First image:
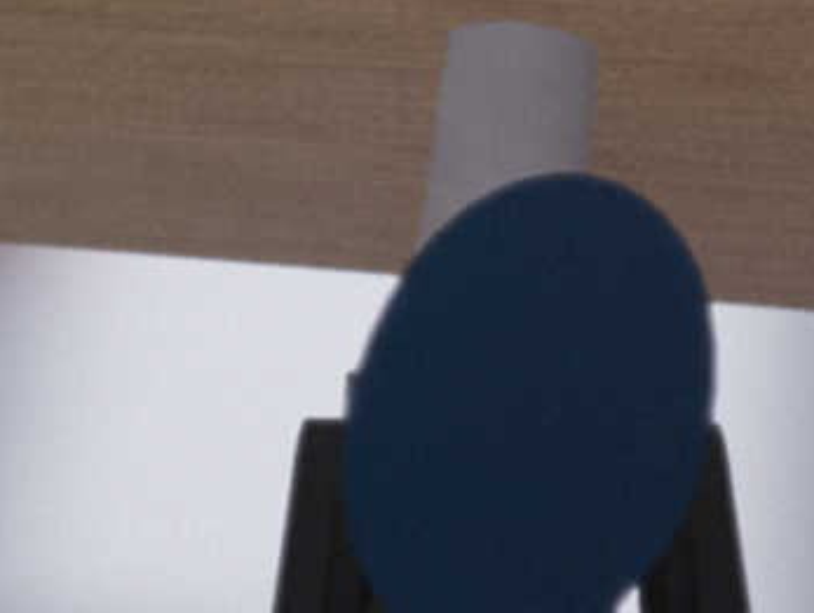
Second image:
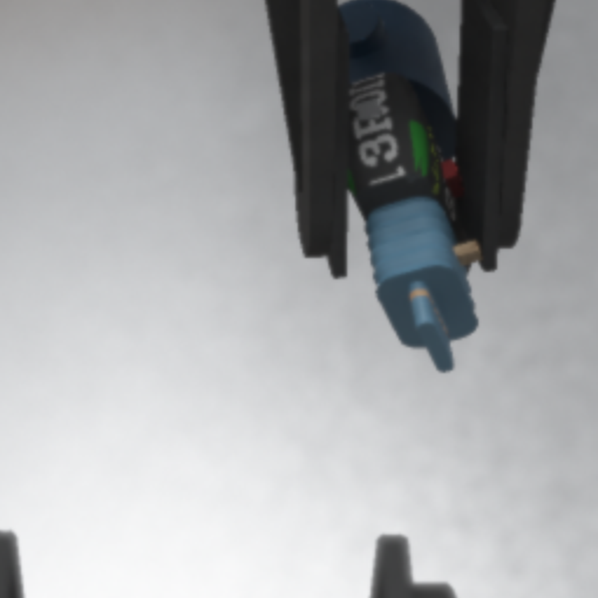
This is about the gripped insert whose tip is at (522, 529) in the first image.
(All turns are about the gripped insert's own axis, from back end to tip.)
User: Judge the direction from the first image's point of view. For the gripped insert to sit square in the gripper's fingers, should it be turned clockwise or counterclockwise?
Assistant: Counterclockwise
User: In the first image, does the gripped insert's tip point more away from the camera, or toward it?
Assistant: Away
